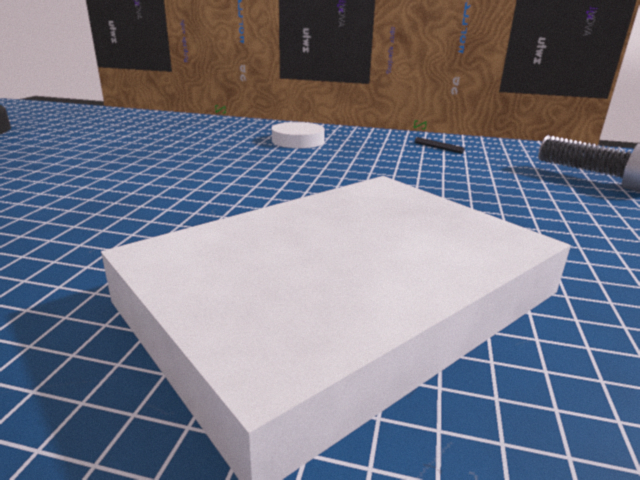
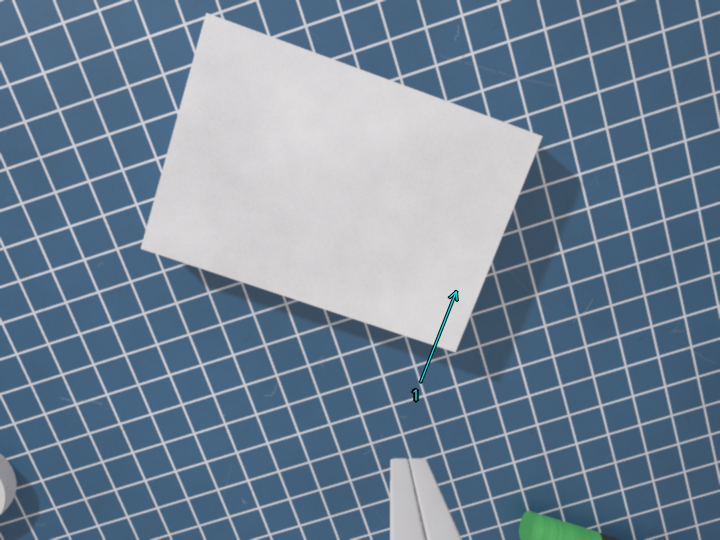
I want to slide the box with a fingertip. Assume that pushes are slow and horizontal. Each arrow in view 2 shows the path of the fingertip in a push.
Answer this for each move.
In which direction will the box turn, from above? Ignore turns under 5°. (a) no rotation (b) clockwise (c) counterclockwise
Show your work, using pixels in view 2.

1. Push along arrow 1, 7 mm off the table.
Center of mass: (339, 190)
Path: (420, 382) to (456, 291)
Looking along the push, its line passes 70 mm right of the center of mass.
Pushing on the right turns it counterclockwise.
Answer: c
